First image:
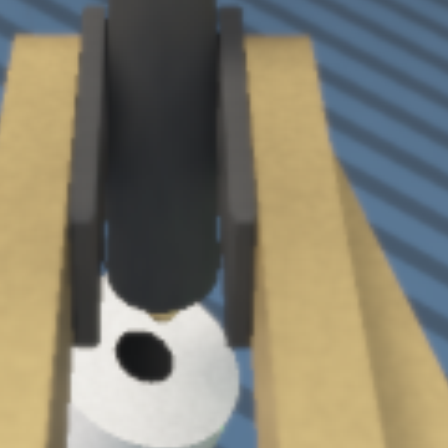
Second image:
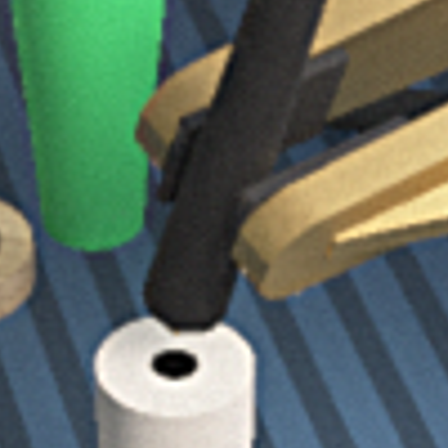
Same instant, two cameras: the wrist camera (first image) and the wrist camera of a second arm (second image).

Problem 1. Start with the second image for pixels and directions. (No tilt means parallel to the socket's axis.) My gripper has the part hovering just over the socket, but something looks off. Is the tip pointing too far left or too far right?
Too far left.

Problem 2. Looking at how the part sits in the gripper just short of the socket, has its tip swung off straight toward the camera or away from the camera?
Its tip has swung 15° away from the camera.
